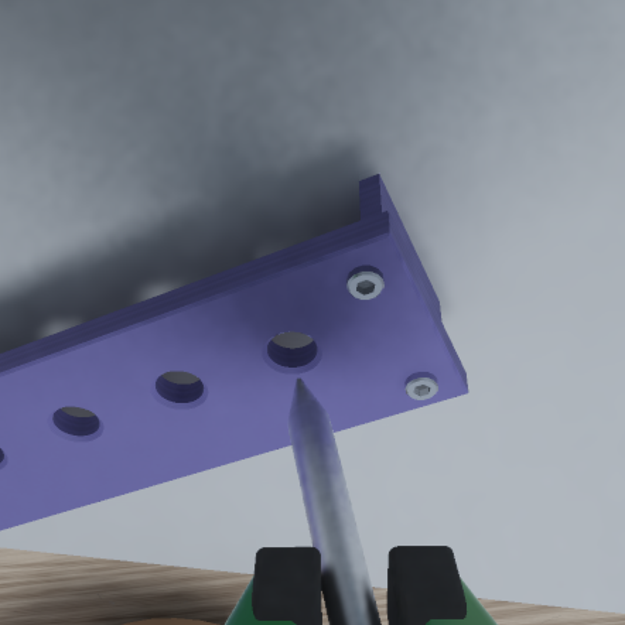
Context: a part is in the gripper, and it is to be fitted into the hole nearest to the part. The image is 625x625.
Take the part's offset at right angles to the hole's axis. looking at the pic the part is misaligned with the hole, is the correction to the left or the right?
to the left
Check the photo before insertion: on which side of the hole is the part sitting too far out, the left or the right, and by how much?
The right, 1.0 mm
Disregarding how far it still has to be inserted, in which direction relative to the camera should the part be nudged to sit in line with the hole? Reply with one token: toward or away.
toward
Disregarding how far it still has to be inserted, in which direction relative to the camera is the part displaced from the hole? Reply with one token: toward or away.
away
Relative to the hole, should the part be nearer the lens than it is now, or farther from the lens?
Nearer
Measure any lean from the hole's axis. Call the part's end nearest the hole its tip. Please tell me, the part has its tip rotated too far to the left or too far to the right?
Too far to the left.
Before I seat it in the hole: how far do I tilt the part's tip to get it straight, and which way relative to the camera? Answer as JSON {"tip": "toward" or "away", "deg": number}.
{"tip": "toward", "deg": 8}
